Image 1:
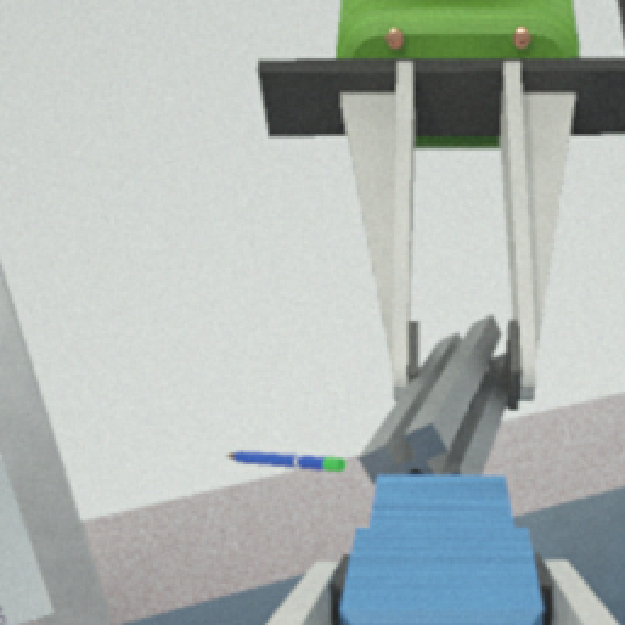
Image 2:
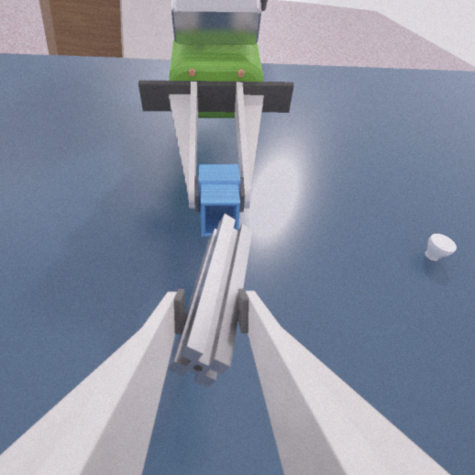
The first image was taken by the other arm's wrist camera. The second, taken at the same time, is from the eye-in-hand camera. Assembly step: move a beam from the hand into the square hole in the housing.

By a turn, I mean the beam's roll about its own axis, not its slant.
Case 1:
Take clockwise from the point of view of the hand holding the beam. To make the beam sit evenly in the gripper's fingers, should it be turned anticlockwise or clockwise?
Anticlockwise
